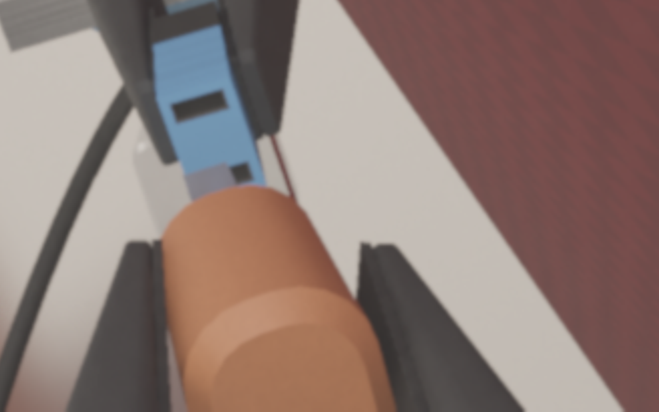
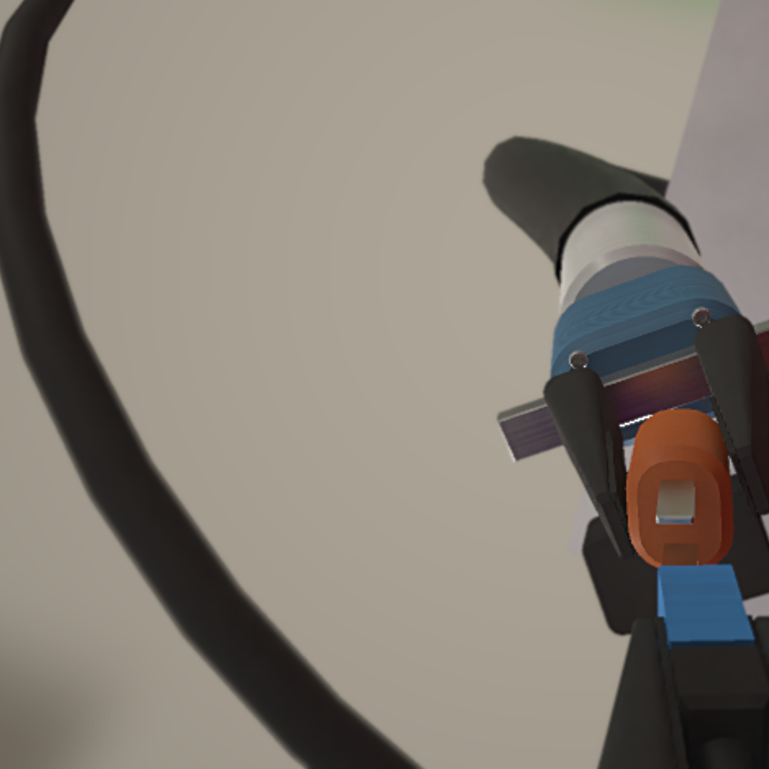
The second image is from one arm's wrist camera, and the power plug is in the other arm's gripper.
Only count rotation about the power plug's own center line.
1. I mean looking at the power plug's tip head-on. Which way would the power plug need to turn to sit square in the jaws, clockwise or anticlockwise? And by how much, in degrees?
16.3° anticlockwise
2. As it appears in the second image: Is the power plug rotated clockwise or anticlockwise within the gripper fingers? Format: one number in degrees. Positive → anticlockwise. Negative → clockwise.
-16.3
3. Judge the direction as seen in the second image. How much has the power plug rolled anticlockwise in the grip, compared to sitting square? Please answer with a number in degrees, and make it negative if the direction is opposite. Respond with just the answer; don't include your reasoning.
-16.3
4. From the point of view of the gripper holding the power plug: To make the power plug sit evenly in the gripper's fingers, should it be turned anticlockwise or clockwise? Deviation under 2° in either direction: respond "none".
Clockwise
